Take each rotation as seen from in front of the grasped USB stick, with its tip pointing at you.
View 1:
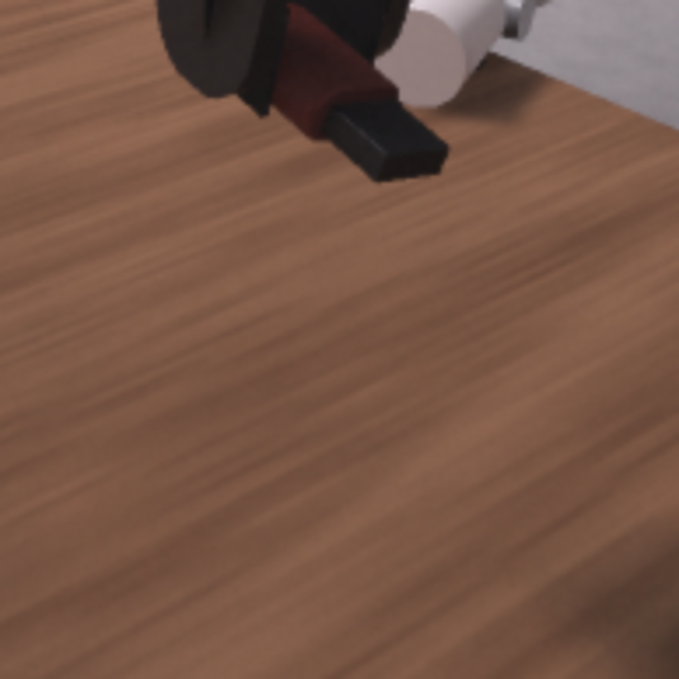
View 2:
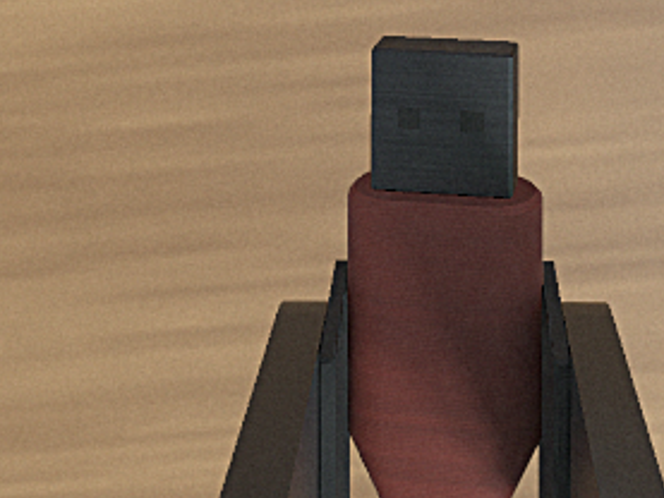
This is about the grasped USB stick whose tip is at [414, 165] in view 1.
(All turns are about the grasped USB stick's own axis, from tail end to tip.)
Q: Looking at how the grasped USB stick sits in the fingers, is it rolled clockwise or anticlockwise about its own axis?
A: clockwise
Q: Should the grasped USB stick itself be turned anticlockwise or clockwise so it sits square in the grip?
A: anticlockwise
